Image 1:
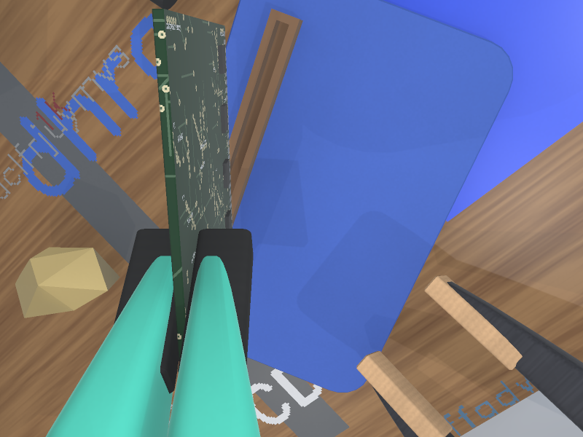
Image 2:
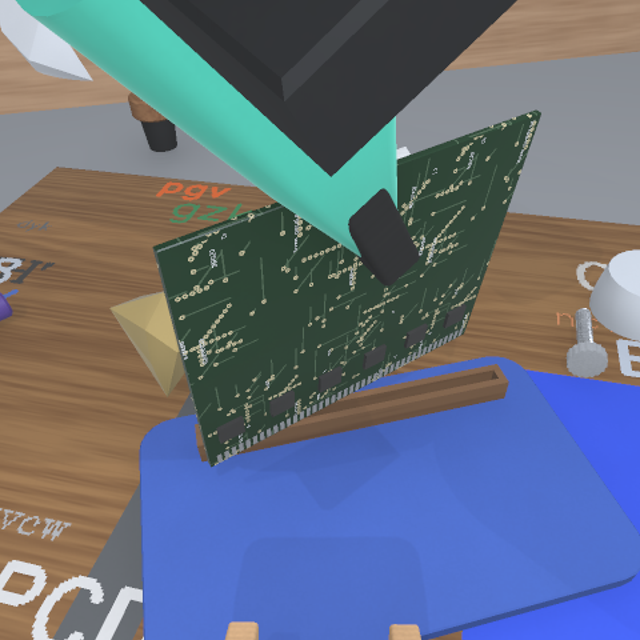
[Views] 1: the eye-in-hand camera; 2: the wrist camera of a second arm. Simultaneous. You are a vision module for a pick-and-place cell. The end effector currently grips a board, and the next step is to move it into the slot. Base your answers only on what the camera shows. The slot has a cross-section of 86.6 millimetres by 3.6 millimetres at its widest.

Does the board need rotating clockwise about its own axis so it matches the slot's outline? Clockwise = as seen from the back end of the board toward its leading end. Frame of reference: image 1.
Yes
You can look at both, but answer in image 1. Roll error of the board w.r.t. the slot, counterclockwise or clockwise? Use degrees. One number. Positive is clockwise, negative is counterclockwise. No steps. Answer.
-20
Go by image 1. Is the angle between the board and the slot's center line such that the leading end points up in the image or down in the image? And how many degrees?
1° up
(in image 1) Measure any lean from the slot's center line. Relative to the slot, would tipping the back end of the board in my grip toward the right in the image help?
No
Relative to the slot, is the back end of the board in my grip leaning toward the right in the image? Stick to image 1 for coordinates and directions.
Yes
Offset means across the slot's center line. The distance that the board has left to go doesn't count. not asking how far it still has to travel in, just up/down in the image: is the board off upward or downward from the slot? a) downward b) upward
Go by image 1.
a
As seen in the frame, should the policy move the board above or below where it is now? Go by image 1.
Above
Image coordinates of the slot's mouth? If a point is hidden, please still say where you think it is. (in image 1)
(233, 171)
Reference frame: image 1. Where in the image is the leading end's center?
(228, 184)
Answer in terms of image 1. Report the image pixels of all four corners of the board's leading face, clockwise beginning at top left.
(219, 33), (225, 33), (235, 311), (230, 311)
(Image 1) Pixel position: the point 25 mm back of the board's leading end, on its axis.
(216, 211)
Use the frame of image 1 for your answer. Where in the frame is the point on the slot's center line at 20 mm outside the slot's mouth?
(214, 187)
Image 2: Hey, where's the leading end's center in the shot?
(348, 392)
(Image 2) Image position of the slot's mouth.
(356, 402)
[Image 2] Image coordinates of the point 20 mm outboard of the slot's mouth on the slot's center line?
(357, 351)
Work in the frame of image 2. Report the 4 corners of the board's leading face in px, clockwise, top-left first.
(215, 459), (455, 333), (458, 336), (218, 463)
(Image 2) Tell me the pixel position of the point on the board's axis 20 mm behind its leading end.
(354, 345)
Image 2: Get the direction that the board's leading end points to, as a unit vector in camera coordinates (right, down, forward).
[-0.05, 0.59, 0.80]
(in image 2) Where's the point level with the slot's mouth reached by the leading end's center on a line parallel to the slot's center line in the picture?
(348, 406)
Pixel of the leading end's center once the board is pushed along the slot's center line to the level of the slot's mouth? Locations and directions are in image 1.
(233, 180)
